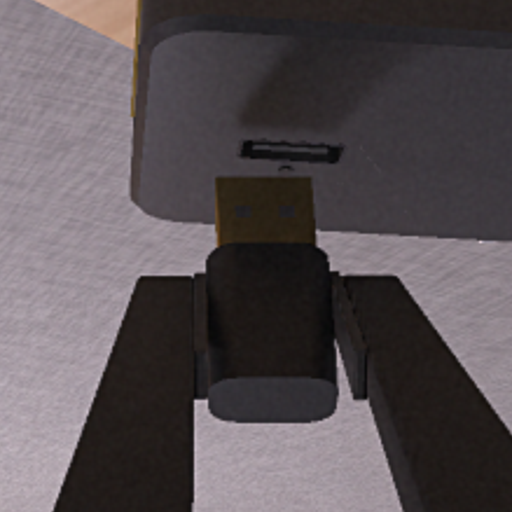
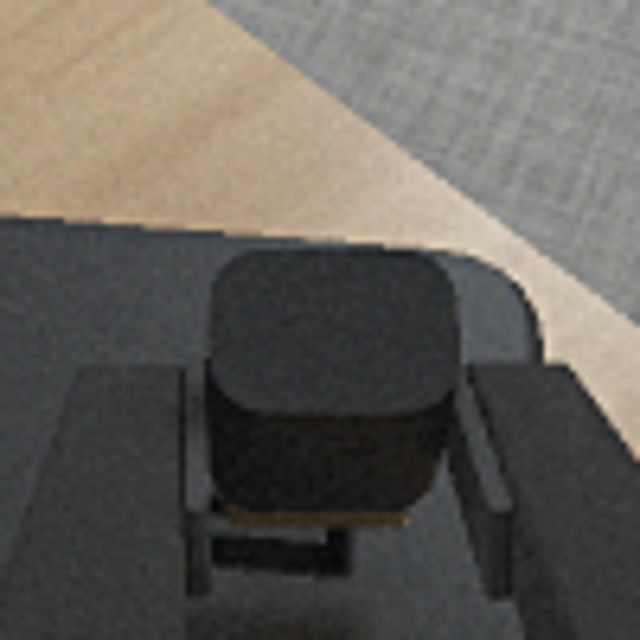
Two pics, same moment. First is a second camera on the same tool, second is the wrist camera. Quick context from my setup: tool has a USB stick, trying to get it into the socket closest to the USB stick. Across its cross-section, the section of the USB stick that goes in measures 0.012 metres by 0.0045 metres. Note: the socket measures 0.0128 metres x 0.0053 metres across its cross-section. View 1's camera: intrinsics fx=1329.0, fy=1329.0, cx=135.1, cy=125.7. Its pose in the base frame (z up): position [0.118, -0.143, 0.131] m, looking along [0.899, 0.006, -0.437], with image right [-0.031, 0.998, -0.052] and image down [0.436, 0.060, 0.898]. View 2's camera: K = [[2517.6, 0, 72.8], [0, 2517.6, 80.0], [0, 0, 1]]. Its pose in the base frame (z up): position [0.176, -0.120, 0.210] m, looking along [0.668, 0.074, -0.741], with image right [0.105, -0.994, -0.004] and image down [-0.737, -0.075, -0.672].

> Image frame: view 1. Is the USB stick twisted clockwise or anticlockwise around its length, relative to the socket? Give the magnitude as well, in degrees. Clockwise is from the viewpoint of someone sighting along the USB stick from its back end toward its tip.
anticlockwise, 5 deg
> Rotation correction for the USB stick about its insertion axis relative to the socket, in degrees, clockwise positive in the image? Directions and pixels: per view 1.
+5
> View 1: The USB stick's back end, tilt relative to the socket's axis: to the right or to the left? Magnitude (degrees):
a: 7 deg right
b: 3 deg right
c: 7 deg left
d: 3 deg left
b
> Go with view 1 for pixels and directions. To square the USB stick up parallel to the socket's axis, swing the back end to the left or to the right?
left
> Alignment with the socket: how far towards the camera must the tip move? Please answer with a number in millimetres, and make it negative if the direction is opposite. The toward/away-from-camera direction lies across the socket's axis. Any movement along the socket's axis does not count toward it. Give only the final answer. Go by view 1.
0
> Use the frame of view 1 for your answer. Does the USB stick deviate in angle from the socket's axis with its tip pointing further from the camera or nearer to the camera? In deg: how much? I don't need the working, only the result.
further, 14 deg
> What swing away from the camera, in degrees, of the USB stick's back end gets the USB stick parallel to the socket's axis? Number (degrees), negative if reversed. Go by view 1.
14
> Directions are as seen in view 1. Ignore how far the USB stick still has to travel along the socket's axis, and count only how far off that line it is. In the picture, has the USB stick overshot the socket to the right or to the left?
It has overshot to the left.
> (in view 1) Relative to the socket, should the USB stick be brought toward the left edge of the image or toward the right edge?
It should be brought toward the right edge.
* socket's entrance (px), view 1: (291, 151)
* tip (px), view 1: (262, 186)
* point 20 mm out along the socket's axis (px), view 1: (291, 301)
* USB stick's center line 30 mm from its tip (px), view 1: (272, 399)
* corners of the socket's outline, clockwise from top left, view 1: (243, 139), (344, 146), (337, 163), (239, 157)
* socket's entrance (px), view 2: (257, 533)
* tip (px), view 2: (314, 498)
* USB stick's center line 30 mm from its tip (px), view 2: (333, 330)
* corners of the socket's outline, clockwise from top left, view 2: (169, 493), (350, 509), (348, 574), (163, 557)
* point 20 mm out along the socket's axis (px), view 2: (273, 364)
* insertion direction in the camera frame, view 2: [0.00, 0.67, 0.74]
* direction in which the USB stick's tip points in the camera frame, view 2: [0.05, 0.47, 0.88]
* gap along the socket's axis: 5 mm
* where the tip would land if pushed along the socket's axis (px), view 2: (309, 538)
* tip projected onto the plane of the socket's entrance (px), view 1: (263, 150)
